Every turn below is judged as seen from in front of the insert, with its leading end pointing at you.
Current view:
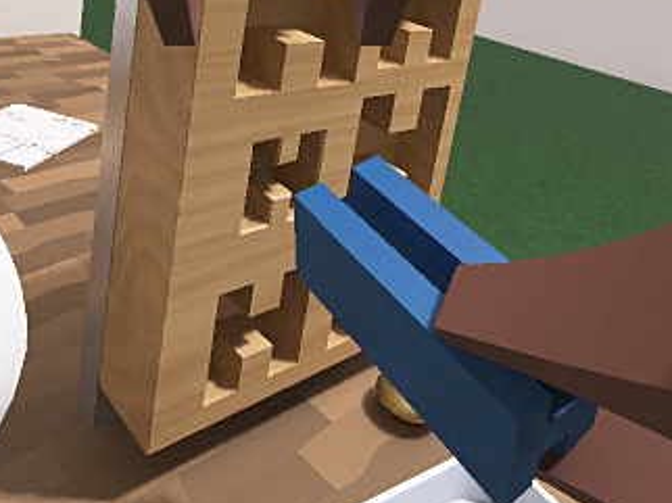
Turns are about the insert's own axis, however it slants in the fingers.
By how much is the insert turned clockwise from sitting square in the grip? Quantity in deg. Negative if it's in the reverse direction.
-18
